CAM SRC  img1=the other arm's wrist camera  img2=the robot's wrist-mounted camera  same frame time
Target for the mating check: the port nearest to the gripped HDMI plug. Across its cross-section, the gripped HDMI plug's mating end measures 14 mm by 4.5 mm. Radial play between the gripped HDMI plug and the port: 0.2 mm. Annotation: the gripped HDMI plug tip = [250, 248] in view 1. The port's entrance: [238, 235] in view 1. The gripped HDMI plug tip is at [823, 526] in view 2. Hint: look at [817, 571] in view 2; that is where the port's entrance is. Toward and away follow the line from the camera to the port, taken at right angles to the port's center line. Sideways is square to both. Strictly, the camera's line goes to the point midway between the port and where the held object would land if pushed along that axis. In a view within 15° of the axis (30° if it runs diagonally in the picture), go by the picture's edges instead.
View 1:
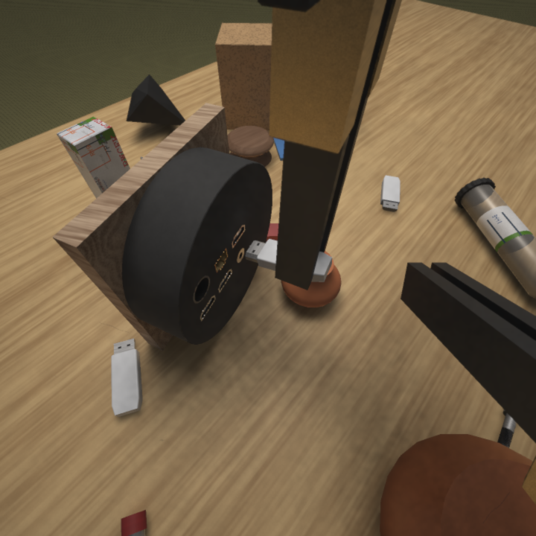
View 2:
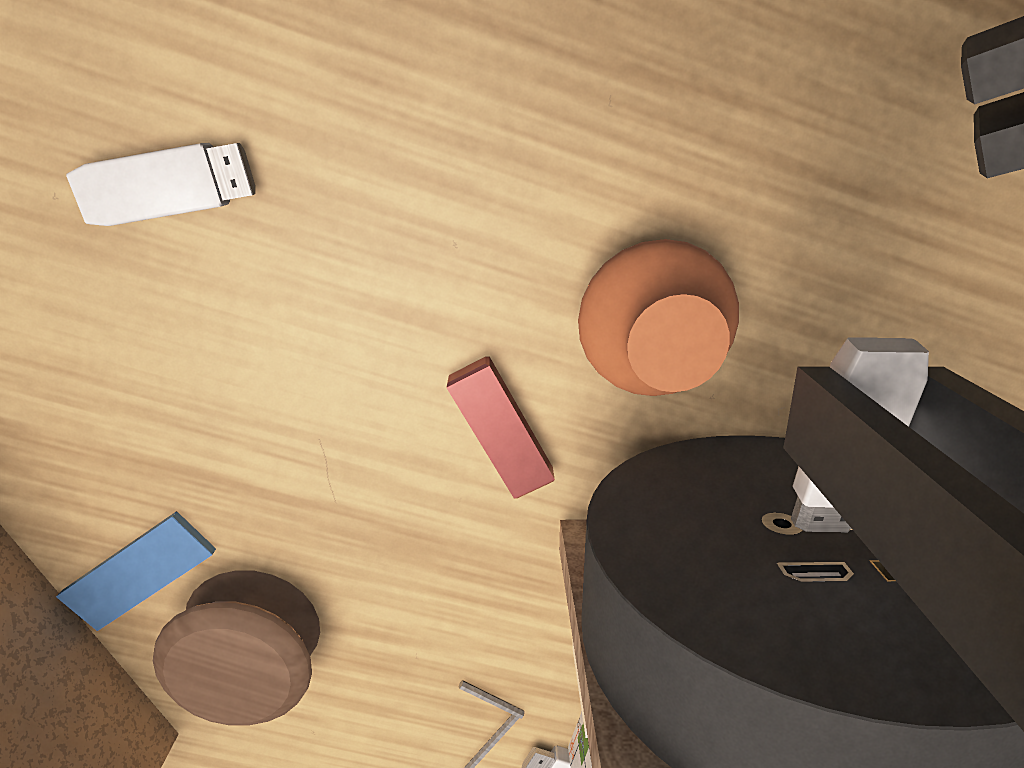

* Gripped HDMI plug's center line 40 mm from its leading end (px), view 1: [313, 265]
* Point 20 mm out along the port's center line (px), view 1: [268, 246]
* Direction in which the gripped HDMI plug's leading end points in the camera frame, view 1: [-0.89, -0.26, 0.37]
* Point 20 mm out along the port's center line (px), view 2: [832, 498]
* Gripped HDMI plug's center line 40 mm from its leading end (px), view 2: [874, 381]
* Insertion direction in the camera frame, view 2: [0.00, 0.93, 0.37]
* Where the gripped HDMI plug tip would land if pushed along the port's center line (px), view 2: [816, 557]
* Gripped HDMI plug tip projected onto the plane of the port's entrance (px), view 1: [237, 243]
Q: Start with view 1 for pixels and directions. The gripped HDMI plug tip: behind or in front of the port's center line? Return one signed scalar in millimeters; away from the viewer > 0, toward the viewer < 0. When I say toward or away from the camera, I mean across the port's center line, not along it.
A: +3.0
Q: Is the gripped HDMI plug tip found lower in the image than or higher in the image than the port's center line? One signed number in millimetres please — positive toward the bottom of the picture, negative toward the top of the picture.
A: +5.3
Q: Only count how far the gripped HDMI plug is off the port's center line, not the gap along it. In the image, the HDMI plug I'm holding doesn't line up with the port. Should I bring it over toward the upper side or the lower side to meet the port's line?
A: upper
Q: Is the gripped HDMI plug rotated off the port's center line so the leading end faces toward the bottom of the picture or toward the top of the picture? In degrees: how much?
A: Down, 5°
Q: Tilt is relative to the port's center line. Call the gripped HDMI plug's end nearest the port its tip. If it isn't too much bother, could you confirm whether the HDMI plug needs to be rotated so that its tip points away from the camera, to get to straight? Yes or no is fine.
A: No
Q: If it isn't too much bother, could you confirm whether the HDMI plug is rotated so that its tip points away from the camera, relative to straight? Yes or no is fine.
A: Yes
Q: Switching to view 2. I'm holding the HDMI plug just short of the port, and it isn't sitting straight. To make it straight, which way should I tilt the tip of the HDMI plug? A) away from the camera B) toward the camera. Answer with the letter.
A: B
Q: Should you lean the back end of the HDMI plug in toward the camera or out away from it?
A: away
